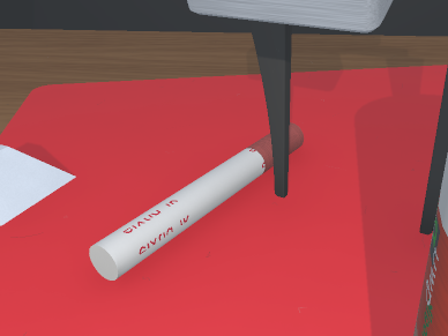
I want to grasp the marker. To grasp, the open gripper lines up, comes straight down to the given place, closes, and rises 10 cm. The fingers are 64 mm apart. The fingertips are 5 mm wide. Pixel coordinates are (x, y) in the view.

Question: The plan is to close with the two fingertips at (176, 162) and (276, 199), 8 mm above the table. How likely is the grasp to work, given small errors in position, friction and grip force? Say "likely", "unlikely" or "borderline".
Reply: likely
